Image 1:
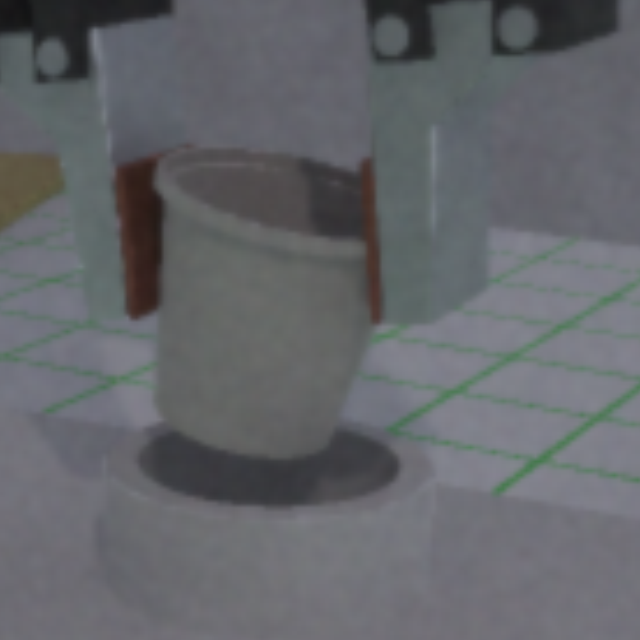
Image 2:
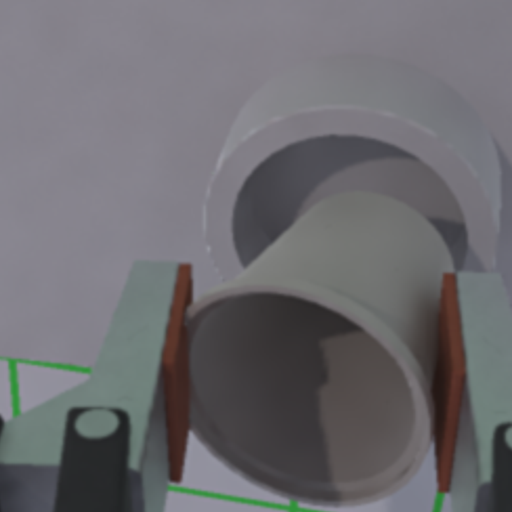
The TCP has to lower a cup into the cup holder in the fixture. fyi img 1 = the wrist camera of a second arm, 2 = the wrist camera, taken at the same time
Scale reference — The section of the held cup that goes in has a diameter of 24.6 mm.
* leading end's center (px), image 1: (242, 416)
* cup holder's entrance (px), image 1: (268, 460)
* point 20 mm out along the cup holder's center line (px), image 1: (272, 317)
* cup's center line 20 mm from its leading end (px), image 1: (273, 280)
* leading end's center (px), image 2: (372, 264)
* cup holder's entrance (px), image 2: (348, 238)
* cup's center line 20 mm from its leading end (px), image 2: (326, 345)
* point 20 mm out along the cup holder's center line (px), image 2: (330, 320)
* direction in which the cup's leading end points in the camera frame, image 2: [0.35, -0.56, 0.76]
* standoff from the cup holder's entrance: 5.4 mm
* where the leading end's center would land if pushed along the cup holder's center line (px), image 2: (376, 243)
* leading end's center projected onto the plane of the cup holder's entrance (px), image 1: (241, 454)

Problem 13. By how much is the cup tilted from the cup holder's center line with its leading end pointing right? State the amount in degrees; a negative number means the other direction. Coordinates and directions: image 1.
-11

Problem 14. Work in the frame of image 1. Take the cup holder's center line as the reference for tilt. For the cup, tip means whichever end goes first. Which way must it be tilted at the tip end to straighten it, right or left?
right

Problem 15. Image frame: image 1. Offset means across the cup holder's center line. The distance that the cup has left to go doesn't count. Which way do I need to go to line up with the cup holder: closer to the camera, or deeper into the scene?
Closer to the camera.

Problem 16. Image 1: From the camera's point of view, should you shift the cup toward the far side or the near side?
The near side

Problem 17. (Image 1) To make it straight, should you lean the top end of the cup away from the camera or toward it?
away

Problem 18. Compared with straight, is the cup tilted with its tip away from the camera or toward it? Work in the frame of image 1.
It's tilted with its tip away from the camera.

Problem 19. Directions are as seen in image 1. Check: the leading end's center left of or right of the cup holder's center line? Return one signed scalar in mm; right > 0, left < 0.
-3.7

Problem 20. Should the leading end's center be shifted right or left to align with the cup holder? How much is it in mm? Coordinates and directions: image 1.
right, 3.7 mm
